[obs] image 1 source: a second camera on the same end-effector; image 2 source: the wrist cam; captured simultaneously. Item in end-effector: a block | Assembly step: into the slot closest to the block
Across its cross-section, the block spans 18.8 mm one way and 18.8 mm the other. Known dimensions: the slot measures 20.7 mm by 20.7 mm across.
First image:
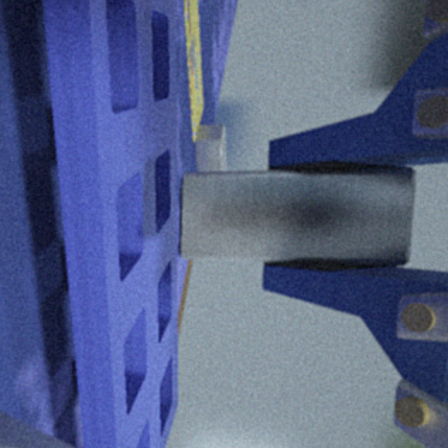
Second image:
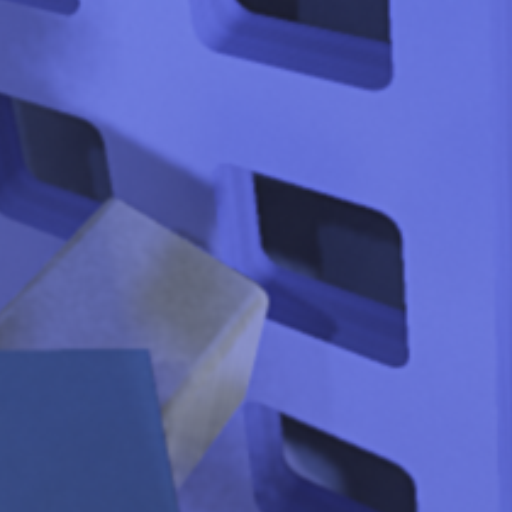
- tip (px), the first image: (184, 215)
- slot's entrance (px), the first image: (131, 224)
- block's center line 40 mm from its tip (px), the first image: (381, 217)
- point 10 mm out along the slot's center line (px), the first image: (176, 226)
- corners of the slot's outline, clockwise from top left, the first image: (115, 189), (141, 169), (143, 253), (120, 286)
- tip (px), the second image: (179, 294)
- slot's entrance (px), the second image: (308, 264)
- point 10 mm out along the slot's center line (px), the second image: (263, 327)
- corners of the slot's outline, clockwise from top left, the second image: (209, 157), (401, 216), (410, 375), (228, 304)
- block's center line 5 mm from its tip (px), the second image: (153, 326)
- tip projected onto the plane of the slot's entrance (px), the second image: (227, 234)
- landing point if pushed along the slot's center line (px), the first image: (141, 214)
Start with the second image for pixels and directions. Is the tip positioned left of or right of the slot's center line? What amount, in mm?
left, 8.2 mm
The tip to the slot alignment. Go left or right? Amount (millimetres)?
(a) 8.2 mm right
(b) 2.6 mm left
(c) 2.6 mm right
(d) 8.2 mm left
a
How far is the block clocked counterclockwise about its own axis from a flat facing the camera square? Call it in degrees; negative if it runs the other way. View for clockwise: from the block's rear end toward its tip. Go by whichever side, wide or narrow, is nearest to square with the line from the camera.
17
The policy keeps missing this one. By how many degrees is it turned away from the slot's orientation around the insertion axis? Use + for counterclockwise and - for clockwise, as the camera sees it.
-16°
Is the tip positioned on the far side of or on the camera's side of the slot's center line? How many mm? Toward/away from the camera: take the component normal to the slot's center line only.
far side, 4.5 mm
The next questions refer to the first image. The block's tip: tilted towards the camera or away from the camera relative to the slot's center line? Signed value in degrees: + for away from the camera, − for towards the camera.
-1
